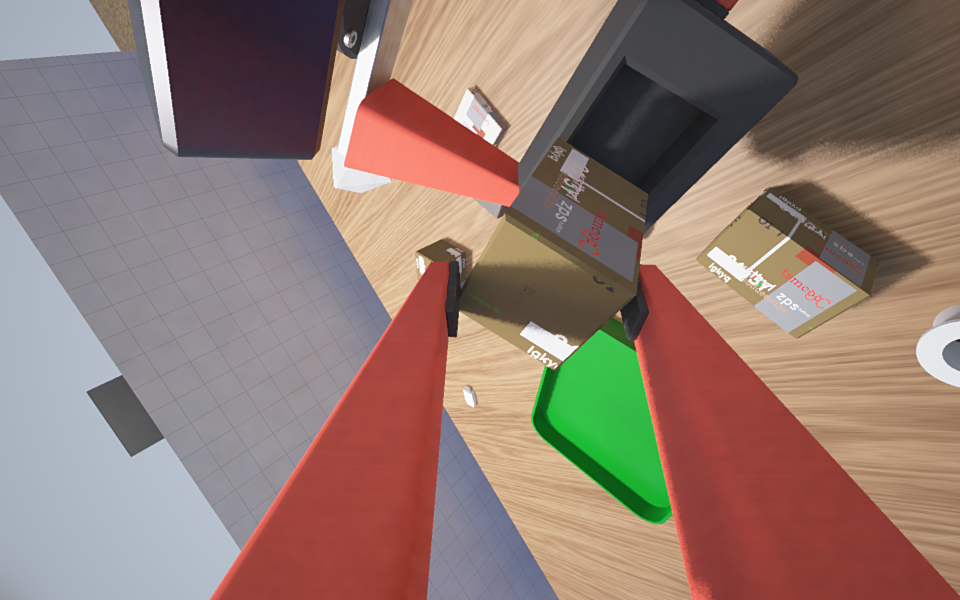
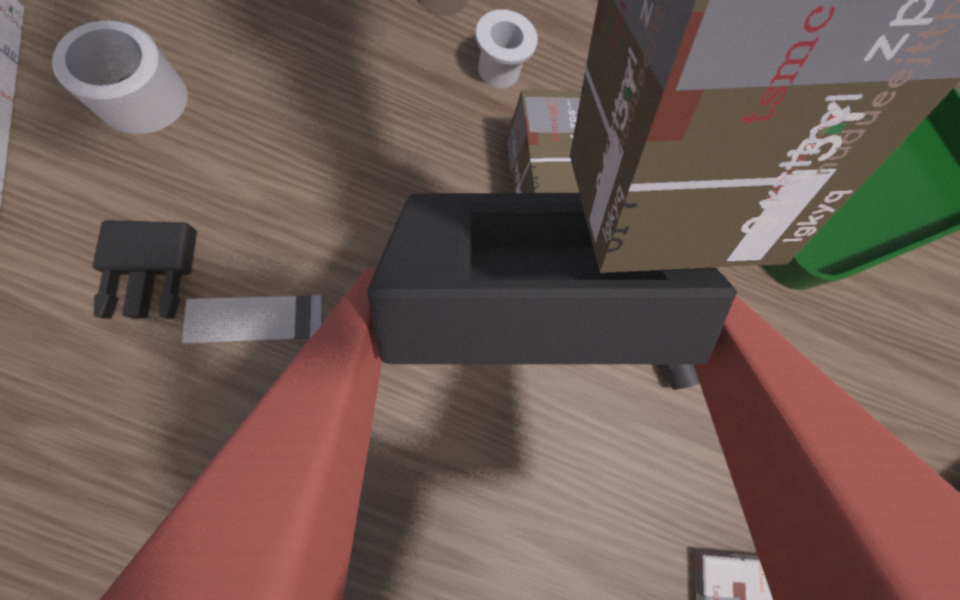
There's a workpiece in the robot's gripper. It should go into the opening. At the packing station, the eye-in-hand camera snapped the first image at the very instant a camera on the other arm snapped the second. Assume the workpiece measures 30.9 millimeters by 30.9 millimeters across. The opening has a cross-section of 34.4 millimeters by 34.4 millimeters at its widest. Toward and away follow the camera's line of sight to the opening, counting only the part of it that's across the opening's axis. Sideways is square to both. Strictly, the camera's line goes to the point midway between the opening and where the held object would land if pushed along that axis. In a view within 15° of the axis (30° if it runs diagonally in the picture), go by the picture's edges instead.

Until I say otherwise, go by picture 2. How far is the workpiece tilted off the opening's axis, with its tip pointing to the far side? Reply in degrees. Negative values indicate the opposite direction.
20
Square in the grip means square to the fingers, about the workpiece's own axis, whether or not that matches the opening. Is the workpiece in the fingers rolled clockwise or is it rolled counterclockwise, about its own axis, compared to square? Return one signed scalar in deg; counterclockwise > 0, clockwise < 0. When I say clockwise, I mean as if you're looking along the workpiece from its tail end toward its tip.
-25
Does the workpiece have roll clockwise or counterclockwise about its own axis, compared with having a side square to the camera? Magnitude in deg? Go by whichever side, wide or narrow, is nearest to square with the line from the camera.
32° counterclockwise
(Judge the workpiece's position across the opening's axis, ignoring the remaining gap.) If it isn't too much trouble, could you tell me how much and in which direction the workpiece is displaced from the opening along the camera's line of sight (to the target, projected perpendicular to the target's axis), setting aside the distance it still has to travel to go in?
2 mm toward the camera
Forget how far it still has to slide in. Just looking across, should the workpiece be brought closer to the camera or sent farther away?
farther away
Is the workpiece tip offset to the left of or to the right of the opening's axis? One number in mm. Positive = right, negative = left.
22
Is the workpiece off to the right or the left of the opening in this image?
The right
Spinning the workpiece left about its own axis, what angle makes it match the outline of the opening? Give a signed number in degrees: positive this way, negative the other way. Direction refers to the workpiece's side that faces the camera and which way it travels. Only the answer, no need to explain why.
2
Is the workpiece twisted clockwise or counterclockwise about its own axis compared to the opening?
counterclockwise
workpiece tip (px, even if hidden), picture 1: x=574, y=205
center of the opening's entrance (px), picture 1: x=632, y=148
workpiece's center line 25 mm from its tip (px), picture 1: x=557, y=244
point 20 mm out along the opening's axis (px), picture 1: x=648, y=186
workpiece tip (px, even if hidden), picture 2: x=664, y=207
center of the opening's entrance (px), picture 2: x=547, y=234
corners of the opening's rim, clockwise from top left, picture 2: x=471, y=205, x=606, y=204, x=653, y=274, x=466, y=274
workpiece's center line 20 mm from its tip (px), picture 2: x=711, y=104
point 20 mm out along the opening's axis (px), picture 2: x=556, y=138
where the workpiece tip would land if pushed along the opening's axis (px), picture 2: x=652, y=252
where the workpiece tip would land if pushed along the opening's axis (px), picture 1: x=570, y=188
